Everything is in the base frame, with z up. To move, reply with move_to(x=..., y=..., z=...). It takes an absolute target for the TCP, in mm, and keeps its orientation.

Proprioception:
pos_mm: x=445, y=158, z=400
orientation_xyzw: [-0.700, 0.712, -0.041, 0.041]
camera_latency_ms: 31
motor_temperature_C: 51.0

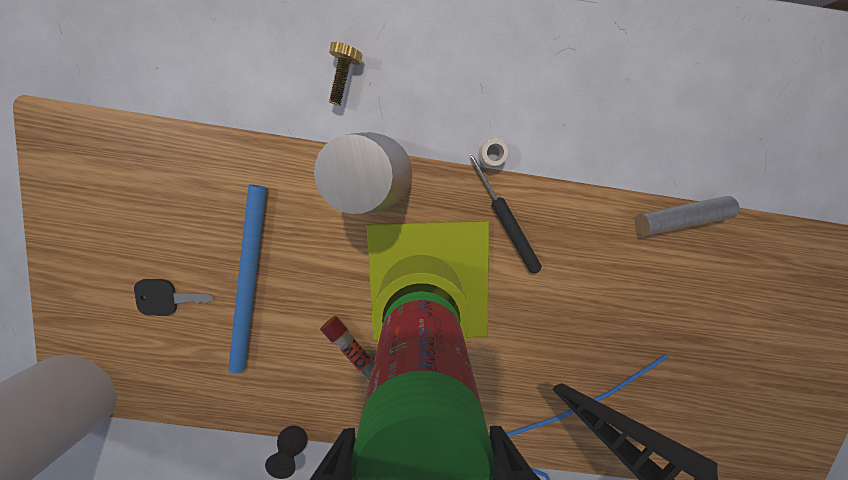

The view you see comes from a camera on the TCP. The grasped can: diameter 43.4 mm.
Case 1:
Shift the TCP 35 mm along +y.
move_to(x=445, y=193, z=400)

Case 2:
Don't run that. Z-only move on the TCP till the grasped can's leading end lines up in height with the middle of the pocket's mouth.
move_to(x=445, y=158, z=392)
